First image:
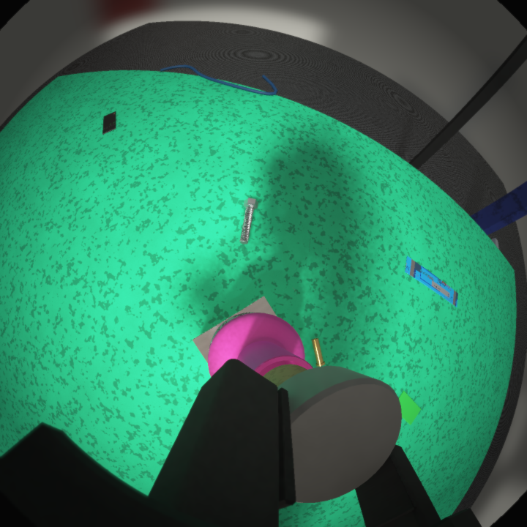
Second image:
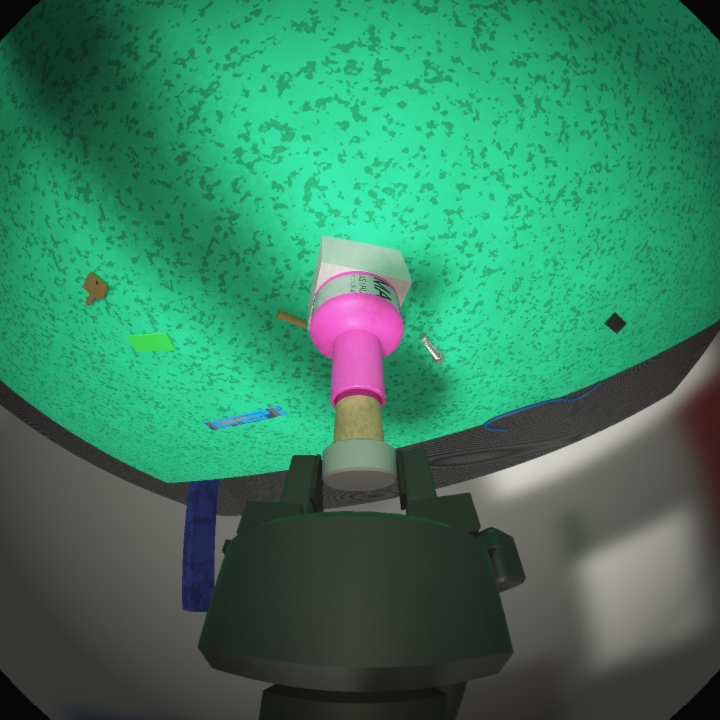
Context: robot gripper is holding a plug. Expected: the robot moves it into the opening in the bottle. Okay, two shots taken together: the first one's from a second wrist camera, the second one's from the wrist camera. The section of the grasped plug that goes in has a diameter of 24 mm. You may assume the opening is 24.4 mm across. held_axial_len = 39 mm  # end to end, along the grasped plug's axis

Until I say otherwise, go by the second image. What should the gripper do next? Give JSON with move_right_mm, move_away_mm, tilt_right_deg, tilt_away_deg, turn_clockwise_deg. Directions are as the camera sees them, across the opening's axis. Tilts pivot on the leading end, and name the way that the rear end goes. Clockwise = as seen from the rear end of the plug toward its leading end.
{"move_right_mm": 0.0, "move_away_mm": -0.2, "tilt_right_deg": 0, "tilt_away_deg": 0, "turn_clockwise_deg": 0}
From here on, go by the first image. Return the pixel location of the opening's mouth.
[283, 391]
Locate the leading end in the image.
[286, 393]
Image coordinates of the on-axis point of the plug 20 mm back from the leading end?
[309, 417]
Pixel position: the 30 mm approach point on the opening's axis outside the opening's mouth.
[319, 428]
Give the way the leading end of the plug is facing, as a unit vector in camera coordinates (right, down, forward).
[-0.21, 0.22, 0.95]
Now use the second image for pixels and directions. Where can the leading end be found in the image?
[358, 407]
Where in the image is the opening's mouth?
[358, 402]
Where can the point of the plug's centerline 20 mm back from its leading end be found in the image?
[358, 443]
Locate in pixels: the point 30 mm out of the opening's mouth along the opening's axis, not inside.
[359, 456]
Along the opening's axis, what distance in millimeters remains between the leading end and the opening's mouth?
3.1 mm
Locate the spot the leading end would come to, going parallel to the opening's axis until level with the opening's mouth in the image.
[358, 402]
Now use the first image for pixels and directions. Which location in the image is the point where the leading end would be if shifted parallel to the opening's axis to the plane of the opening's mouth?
[284, 390]
